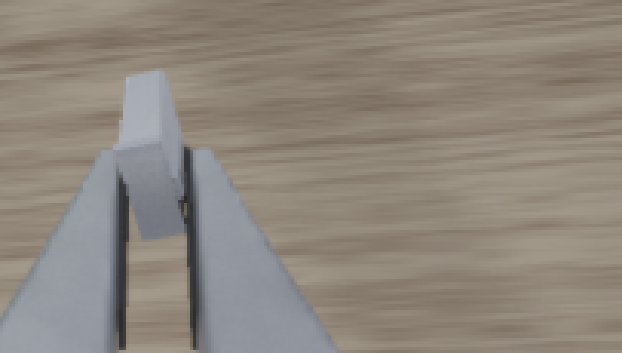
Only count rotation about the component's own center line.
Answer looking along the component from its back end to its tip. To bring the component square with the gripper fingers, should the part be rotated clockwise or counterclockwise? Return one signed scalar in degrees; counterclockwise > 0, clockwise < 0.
-13.6

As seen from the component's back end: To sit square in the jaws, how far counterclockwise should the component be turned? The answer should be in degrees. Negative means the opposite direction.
-13.6
